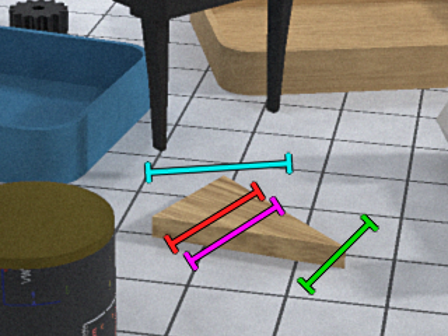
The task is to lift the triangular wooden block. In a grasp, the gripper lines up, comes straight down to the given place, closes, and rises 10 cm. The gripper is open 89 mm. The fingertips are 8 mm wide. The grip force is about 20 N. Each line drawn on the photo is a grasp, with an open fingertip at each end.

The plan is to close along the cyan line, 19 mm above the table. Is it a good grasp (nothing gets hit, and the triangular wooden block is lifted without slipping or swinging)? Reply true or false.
false
